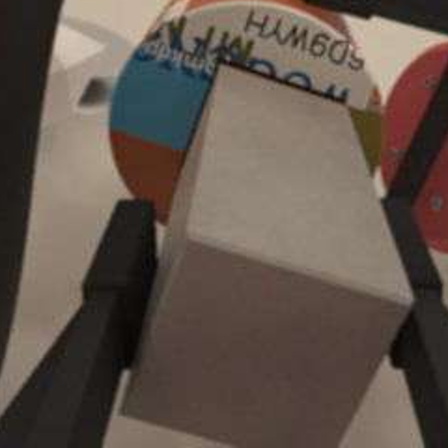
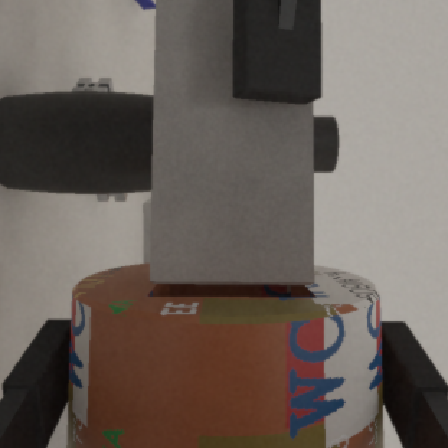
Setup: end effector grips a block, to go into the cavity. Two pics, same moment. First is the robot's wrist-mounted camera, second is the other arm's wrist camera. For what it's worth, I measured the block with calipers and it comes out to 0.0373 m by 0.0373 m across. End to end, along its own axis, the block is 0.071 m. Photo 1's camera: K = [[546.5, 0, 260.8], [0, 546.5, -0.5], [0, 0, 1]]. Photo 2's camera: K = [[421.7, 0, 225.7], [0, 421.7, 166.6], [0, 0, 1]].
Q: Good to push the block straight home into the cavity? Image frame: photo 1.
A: Yes. It's lined up and straight, so guide it straight in.
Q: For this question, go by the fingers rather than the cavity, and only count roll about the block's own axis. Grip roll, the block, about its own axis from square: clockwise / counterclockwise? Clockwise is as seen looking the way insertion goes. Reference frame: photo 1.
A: clockwise
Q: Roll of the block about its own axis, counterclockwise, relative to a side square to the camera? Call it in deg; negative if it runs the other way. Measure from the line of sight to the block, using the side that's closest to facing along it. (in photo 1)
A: -20
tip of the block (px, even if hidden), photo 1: [261, 141]
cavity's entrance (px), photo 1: [260, 136]
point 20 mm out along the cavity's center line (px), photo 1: [259, 174]
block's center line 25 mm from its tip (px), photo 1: [261, 192]
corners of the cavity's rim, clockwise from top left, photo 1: [218, 56], [346, 99], [298, 210], [177, 171]
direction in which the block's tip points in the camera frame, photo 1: [0.00, -0.25, 0.97]
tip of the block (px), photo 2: [231, 270]
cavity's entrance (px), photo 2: [230, 280]
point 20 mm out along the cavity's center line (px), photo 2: [231, 206]
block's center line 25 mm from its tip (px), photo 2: [231, 178]
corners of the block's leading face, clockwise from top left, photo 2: [173, 260], [287, 261], [310, 285], [153, 283]
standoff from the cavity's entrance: 2.8 mm
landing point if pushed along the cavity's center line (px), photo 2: [231, 281]
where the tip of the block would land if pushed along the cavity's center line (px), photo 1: [261, 136]
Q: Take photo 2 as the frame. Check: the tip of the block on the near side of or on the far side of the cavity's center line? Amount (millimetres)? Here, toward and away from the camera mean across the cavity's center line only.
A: 0.3 mm to the near side
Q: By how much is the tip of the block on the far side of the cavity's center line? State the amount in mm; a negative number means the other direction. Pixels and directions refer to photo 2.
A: -0.3
